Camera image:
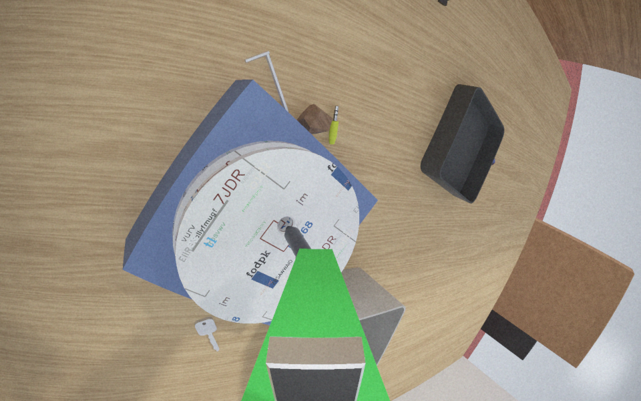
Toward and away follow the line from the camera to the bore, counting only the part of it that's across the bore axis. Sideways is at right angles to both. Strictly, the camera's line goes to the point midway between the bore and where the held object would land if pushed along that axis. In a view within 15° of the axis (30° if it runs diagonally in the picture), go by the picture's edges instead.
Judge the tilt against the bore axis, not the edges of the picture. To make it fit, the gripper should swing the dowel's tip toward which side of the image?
Left
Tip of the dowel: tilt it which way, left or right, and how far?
8° to the left
